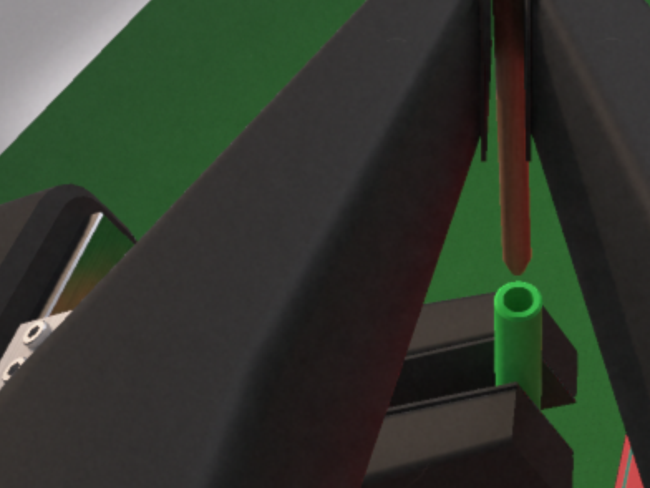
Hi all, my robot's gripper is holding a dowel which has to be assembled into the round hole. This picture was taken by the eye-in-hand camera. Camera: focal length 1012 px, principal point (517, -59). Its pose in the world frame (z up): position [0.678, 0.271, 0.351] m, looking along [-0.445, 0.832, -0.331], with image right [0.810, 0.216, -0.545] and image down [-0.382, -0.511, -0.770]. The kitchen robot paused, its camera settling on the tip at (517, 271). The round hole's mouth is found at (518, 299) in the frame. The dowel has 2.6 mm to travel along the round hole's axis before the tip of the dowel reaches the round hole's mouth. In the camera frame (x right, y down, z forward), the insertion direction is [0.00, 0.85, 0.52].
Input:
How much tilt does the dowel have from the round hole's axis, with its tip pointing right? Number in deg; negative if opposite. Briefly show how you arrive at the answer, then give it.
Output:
Tip at (517, 271)
30 mm back along its center line: (511, 82)
If it were straight, that would be at (517, 107)
The difference has a component of 6.2 px left
At about 7.82 px/mm, that's 6.2 / 7.82 = 0.8 mm
Its back end leans asin(0.8 / 30) = 2° that way, so its tip points right
=> 2

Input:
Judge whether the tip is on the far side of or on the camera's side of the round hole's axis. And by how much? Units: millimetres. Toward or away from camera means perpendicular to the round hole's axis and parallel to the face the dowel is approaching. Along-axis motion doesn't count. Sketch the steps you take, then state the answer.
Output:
Tip at (517, 271), round hole at (518, 299)
Gap along the axis ≈ 2.6 mm
Pushed straight in, it lands at (517, 283)
Its miss has a component of 15.8 px away from the camera
Scale that way ≈ 5.8 px/mm
Offset = 15.8 / 5.8 = 2.7 mm
=> Far side, 2.7 mm

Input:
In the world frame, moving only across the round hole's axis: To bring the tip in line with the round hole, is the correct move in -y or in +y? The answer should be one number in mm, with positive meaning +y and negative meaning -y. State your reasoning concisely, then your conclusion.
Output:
Move right ≈ 0.1 mm, along [0.81, 0.22, -0.54]
Move away from the camera ≈ -2.7 mm, along [-0.18, 0.98, 0.12]
y: 0.1 × 0.22 + -2.7 × 0.98 = -2.6 mm
=> -2.6

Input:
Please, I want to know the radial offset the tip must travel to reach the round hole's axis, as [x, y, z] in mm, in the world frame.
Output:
[0.6, -2.6, -0.4]

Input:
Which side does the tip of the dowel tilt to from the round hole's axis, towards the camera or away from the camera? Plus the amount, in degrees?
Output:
Towards, 11°

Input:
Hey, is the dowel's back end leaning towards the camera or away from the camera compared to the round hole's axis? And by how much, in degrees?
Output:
Away, 11°

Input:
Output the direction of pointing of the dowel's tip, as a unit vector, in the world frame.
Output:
[-0.49, -0.18, -0.85]

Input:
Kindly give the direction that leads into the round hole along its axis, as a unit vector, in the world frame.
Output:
[-0.56, 0.00, -0.83]
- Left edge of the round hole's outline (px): (502, 299)
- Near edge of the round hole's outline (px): (518, 312)
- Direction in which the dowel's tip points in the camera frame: [0.03, 0.94, 0.35]
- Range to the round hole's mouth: 15.0 cm
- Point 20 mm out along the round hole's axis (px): (518, 196)
